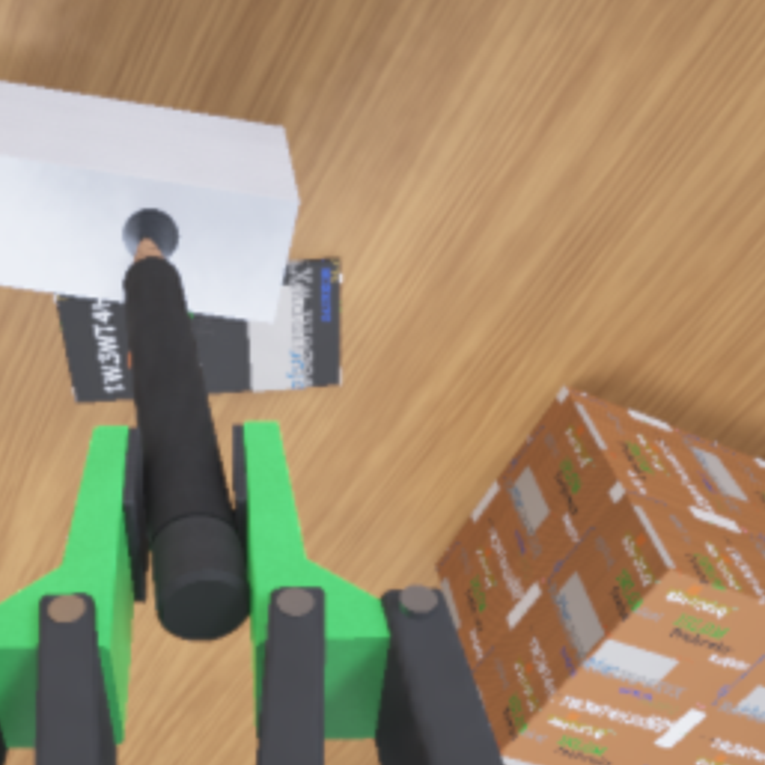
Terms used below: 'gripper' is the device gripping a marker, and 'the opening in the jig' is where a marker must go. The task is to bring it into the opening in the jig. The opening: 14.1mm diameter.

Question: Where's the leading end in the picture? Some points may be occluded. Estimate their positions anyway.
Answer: [144, 236]
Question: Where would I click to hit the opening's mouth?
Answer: [150, 236]
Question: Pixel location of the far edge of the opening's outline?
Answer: [147, 263]
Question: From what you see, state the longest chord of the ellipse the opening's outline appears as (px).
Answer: 58
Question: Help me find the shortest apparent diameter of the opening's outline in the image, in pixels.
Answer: 55
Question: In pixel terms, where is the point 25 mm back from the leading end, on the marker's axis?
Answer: [151, 277]
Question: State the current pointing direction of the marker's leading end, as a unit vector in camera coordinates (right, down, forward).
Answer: [-0.12, -0.61, 0.79]
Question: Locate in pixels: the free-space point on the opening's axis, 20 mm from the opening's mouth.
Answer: [147, 270]
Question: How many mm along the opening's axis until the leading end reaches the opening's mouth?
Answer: 0 mm
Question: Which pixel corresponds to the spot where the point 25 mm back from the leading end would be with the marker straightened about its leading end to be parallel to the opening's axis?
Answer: [139, 280]
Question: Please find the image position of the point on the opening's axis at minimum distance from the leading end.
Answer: [150, 236]
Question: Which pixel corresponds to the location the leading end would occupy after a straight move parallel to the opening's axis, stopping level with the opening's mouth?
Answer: [144, 236]
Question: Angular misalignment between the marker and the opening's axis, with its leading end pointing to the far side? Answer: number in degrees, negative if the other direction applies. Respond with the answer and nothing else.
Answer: 2
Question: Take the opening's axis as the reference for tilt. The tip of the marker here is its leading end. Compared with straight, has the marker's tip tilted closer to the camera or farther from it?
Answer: Farther from the camera.
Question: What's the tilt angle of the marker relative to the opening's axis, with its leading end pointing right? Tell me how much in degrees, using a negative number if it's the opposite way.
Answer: -6
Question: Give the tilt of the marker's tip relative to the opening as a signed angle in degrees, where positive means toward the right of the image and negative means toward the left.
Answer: -6°
